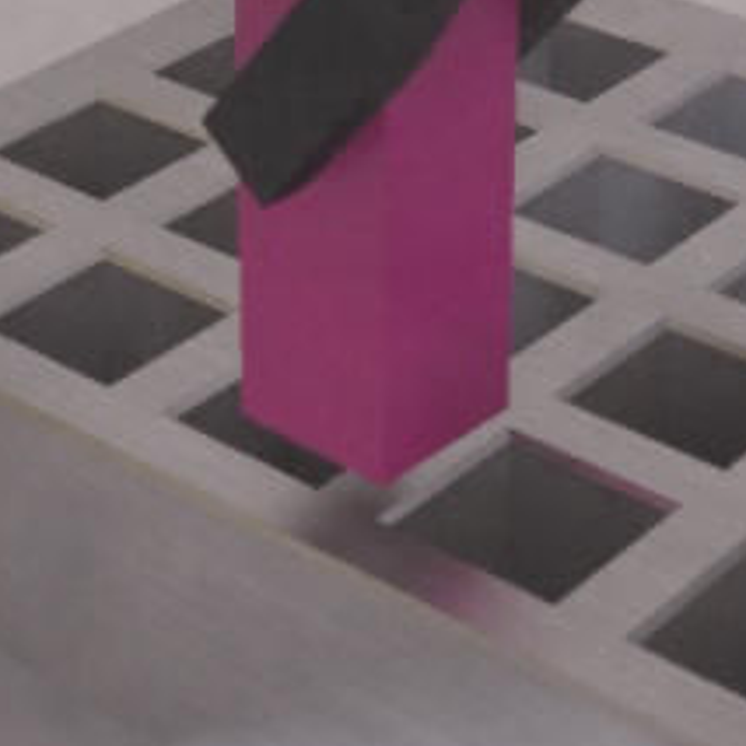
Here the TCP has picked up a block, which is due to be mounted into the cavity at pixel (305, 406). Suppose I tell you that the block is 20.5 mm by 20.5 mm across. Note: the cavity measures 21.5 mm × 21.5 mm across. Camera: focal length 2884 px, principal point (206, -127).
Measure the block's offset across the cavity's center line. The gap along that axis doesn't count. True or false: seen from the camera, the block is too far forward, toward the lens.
True
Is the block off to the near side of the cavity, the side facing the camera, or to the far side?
near
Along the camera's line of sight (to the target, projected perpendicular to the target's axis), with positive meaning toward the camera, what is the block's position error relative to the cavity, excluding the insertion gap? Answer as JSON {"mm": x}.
{"mm": 14.1}
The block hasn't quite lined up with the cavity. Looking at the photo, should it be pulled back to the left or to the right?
It should be pulled back to the left.
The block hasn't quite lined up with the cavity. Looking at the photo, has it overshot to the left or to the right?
It has overshot to the right.
